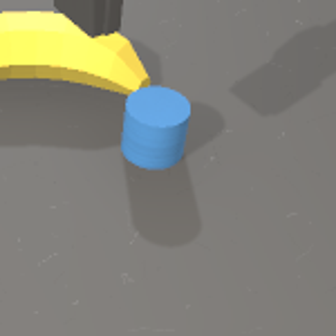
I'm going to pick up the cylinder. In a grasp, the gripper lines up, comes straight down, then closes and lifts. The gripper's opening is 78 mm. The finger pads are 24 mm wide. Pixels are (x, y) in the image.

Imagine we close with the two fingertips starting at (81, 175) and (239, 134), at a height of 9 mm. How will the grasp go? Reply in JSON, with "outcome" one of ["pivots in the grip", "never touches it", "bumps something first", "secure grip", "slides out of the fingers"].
{"outcome": "secure grip"}
